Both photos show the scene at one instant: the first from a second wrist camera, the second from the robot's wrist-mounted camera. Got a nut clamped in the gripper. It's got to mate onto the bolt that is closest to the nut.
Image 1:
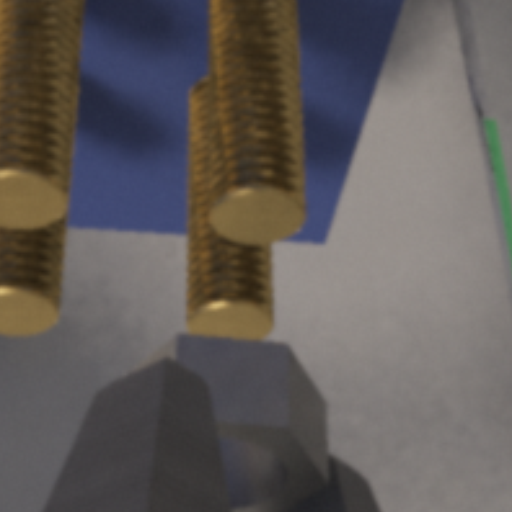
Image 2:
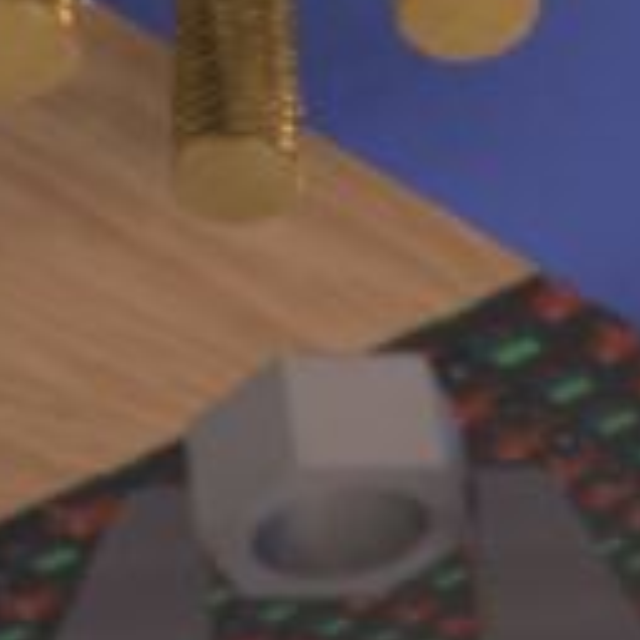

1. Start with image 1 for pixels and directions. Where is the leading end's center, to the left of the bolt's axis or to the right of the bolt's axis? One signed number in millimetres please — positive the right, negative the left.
-2.1
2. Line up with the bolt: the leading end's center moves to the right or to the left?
right
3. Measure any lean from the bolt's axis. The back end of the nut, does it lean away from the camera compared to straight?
No
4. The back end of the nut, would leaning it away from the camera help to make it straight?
Yes
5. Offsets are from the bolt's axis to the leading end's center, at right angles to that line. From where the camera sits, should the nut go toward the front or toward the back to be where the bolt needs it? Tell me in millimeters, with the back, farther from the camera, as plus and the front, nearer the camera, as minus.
+2.5 mm
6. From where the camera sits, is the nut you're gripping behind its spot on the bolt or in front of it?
In front
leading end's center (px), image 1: [221, 387]
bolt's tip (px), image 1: [257, 219]
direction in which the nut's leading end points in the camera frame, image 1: [0.02, -0.70, 0.71]
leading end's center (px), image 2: [323, 418]
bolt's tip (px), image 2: [236, 185]
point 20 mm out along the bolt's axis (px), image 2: [242, 601]
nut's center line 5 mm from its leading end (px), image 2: [341, 532]
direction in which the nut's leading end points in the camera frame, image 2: [-0.15, -0.73, 0.67]
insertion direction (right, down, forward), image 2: [-0.05, -0.72, 0.70]
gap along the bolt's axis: 12.4 mm
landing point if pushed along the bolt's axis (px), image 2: [311, 179]
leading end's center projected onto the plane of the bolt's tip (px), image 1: [220, 194]
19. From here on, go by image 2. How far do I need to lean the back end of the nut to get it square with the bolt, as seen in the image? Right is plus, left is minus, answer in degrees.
-6°
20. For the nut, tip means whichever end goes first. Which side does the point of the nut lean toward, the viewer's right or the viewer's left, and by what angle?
The viewer's left, 6°
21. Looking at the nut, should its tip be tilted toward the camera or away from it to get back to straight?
away
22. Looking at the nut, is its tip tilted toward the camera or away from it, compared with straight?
toward
